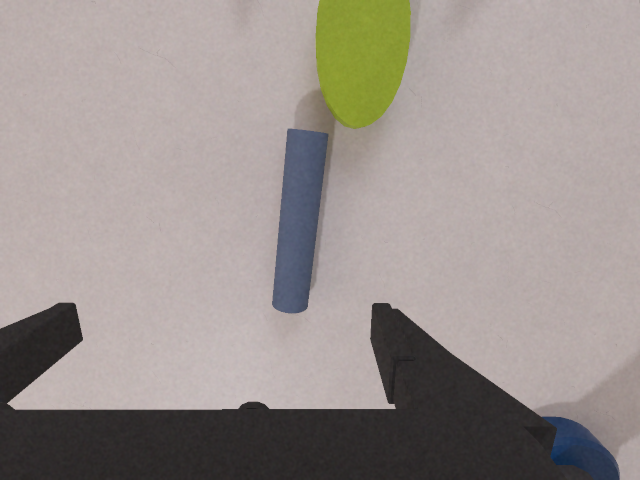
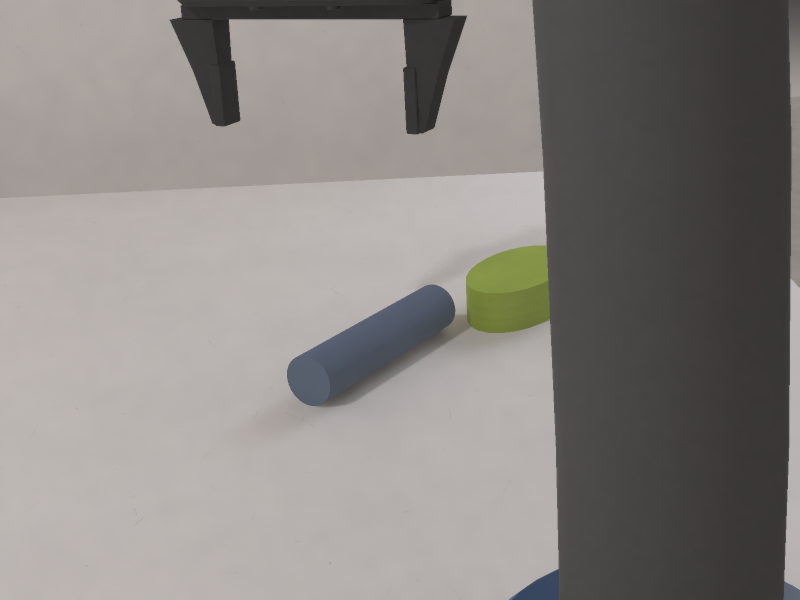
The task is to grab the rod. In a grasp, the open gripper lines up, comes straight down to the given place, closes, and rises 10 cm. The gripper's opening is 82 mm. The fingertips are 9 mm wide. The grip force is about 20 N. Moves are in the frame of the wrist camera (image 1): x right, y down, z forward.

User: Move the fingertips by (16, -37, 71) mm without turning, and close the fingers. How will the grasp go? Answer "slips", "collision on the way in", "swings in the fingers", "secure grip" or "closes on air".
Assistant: closes on air

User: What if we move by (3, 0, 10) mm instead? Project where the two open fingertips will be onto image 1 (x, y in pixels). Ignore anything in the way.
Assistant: (114, 313) and (375, 313)

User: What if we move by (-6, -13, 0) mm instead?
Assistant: (58, 275) and (349, 276)

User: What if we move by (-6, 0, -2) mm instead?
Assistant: (54, 323) and (351, 323)
